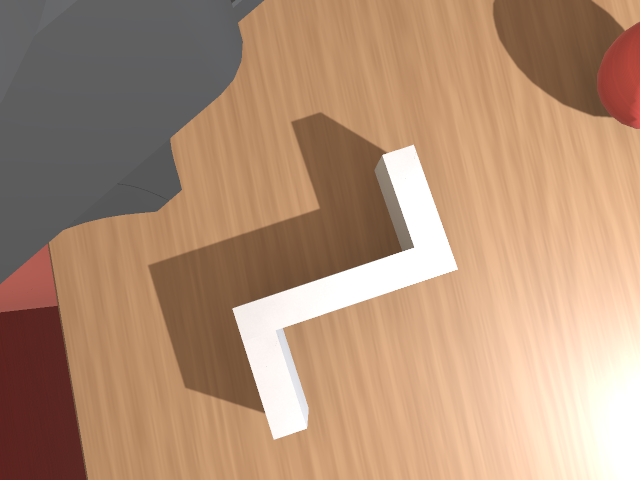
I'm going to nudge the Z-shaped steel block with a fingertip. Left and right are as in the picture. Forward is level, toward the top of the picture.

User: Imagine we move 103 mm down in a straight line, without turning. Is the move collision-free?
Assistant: Yes.
